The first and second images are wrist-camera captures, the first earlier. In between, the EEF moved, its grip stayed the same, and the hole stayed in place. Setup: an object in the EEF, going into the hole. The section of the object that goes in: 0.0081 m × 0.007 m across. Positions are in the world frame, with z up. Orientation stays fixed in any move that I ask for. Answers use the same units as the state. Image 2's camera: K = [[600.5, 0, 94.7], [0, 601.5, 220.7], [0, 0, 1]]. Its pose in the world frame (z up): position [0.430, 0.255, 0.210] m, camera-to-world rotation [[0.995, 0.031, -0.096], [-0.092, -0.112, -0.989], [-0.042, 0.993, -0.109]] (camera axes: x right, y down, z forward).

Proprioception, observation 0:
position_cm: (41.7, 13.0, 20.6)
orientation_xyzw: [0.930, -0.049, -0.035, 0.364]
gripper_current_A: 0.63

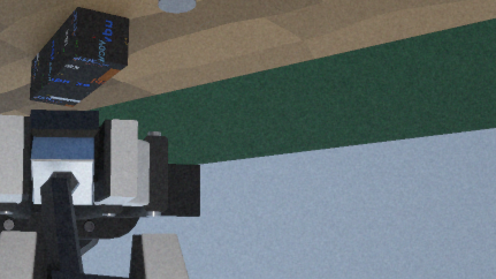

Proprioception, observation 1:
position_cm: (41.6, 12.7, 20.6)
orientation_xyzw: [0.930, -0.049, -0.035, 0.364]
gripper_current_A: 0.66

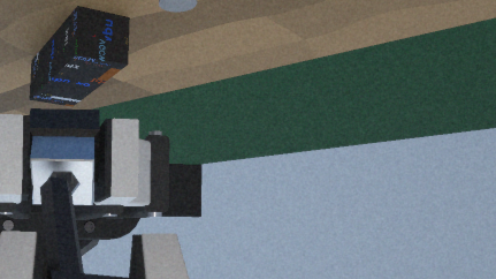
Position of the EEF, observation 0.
(41.7, 13.0, 20.6)
